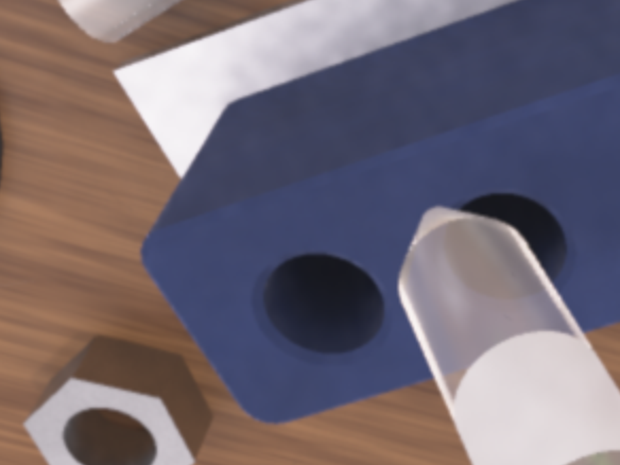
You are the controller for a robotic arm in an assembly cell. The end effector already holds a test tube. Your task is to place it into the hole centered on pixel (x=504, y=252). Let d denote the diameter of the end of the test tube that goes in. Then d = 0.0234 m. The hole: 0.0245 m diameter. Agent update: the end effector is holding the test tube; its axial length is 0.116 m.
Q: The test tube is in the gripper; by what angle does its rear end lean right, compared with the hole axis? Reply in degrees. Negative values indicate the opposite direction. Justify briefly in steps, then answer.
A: Tip at (437, 221)
50 mm back along its center line: (516, 371)
If it were straight, that would be at (400, 383)
The difference has a component of 112.0 px right
At about 6.63 px/mm, that's 112.0 / 6.63 = 16.9 mm
Its rear end leans asin(16.9 / 50) = 20° that way, so its tip points left
Final answer: +20
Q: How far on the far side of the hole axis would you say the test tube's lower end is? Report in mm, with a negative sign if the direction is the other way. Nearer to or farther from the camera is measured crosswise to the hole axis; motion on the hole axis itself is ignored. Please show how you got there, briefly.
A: Tip at (437, 221), hole at (504, 252)
Gap along the axis ≈ 10.9 mm
Pushed straight in, it lands at (443, 193)
Its miss has a component of 46.4 px closer to the camera
Scale that way ≈ 4.47 px/mm
Offset = 46.4 / 4.47 = 10.4 mm
Final answer: -10.4
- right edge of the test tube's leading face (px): (452, 222)
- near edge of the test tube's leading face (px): (439, 207)
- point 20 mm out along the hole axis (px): (497, 307)
